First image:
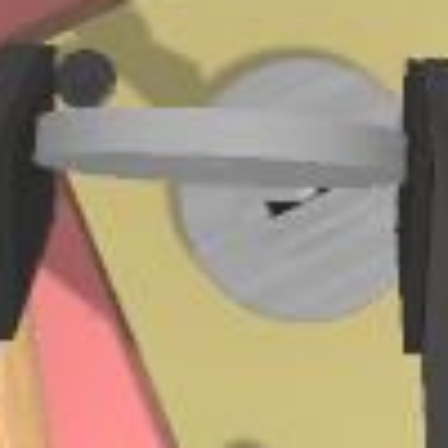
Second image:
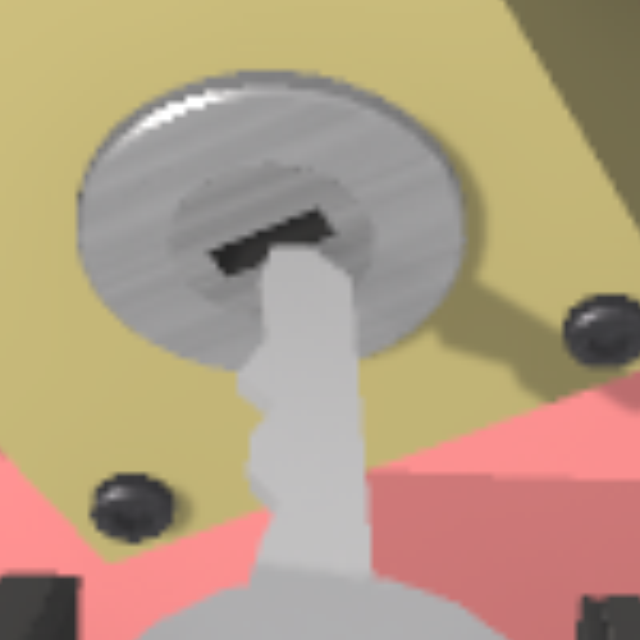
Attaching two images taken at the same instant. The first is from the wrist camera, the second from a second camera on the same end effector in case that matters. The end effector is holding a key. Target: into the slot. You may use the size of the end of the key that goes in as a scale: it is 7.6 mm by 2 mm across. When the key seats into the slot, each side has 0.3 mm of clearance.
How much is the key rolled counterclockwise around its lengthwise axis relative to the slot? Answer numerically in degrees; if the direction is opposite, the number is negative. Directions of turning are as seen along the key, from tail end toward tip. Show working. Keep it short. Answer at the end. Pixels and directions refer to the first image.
Across its tip, its midline runs from (290, 202) to (291, 180)
Matched to the slot, that would run from (295, 201) to (286, 181)
So it's rolled about 28° clockwise
So: -28

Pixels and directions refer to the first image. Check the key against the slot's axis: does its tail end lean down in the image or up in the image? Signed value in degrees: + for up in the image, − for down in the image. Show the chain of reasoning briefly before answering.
Tip at (290, 191)
50 mm back along its center line: (197, 135)
If it were straight, that would be at (229, 208)
The difference has a component of 72.7 px up in the image
At about 15.37 px/mm, that's 72.7 / 15.37 = 4.7 mm
Its tail end leans asin(4.7 / 50) = 5° that way, so its tip points down in the image
So: 5

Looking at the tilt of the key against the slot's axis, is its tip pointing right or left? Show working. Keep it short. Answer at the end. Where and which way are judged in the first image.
Tip at (290, 191)
50 mm back along its center line: (197, 135)
If it were straight, that would be at (229, 208)
The difference has a component of 34.3 px left
At about 14.74 px/mm, that's 34.3 / 14.74 = 2.3 mm
Its tail end leans asin(2.3 / 50) = 3° that way, so its tip points right
So: Right

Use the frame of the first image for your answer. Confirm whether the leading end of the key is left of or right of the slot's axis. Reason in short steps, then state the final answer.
Tip at (290, 191), slot at (304, 187)
Gap along the axis ≈ 1.7 mm
Pushed straight in, it lands at (292, 190)
Its miss has a component of 12.1 px left
Scale that way ≈ 10.0 px/mm
Offset = 12.1 / 10.0 = 1.2 mm
So: Left
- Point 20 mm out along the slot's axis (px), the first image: (287, 192)
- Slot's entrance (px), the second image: (272, 242)
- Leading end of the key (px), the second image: (290, 256)
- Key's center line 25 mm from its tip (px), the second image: (306, 580)
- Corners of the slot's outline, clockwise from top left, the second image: (206, 251), (318, 207), (337, 234), (227, 277)
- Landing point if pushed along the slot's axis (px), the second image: (290, 238)

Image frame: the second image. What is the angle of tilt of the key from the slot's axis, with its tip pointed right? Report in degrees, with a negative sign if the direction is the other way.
-3
